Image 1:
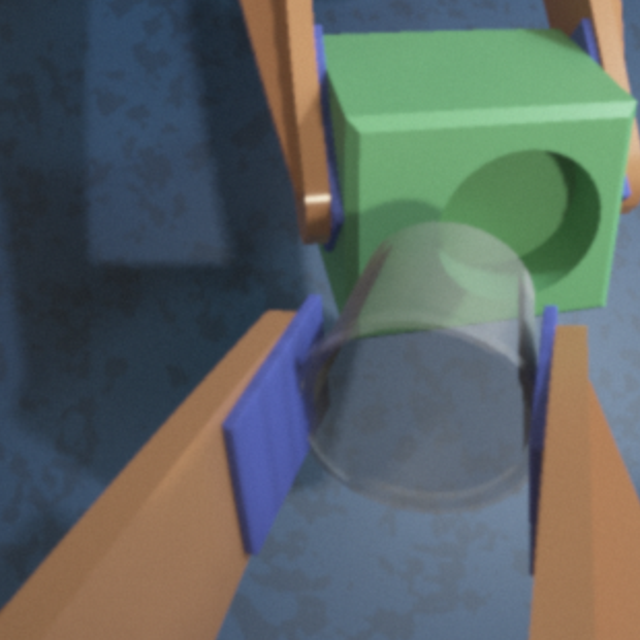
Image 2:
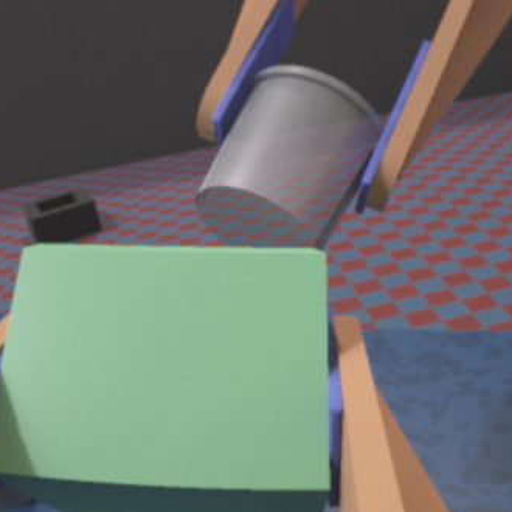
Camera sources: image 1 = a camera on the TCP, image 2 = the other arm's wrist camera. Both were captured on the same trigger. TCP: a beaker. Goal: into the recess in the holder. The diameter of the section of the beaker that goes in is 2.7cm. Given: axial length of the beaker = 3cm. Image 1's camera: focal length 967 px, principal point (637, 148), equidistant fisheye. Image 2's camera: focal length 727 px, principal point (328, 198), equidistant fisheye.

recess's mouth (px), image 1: (521, 227)
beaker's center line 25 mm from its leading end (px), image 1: (424, 402)
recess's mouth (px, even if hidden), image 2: (159, 297)
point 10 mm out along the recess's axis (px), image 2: (164, 251)
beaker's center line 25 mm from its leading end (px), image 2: (305, 139)
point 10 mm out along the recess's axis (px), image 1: (541, 258)
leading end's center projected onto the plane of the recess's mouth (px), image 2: (252, 302)
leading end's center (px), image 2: (255, 230)
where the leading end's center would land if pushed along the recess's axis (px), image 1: (422, 243)
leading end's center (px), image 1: (447, 296)

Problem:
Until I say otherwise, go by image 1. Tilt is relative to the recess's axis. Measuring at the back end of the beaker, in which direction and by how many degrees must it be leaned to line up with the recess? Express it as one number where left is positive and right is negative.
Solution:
-21°

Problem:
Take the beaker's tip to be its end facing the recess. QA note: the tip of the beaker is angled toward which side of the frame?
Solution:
Right

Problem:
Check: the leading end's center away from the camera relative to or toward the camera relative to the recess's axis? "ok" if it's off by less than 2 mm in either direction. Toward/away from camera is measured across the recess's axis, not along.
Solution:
toward

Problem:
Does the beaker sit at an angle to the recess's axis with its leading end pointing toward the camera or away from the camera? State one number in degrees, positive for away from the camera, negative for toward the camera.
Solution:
11
